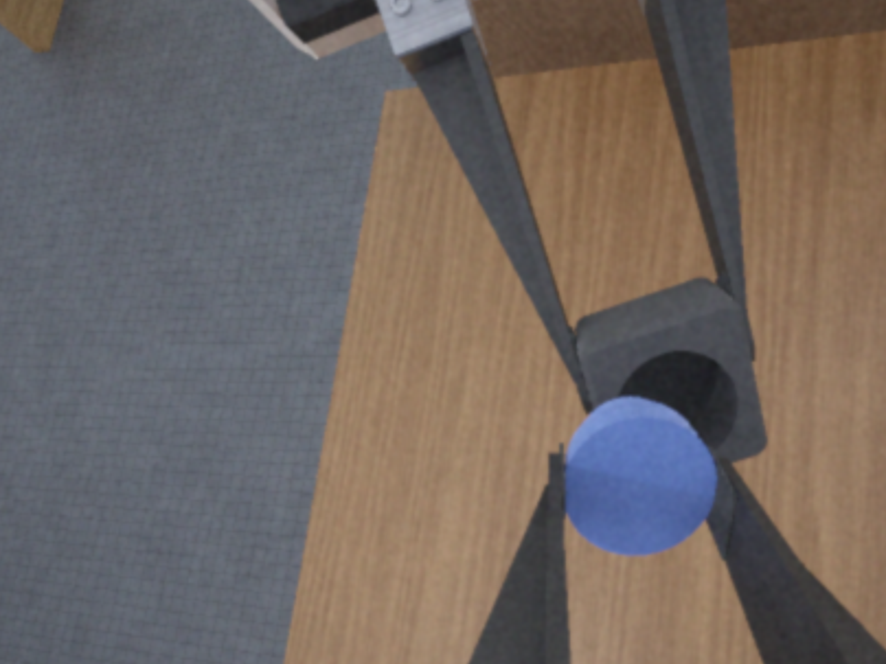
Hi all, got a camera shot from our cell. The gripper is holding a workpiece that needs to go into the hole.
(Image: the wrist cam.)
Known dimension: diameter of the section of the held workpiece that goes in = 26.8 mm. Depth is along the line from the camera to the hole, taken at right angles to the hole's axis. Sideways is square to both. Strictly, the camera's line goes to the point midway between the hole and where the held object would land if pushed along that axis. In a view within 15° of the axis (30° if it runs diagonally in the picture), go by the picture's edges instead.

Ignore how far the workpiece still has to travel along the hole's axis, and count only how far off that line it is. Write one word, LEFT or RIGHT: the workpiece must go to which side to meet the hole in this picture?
RIGHT
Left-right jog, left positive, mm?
-12 mm
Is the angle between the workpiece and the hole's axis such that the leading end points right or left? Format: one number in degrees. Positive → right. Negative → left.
0
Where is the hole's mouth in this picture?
(676, 411)
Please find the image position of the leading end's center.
(627, 443)
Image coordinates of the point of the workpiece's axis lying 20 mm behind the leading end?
(638, 485)
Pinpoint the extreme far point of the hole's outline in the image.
(694, 462)
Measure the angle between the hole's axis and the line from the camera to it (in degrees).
23 degrees
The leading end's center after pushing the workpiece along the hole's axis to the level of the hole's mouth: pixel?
(622, 426)
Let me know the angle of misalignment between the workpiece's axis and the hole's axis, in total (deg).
0 degrees
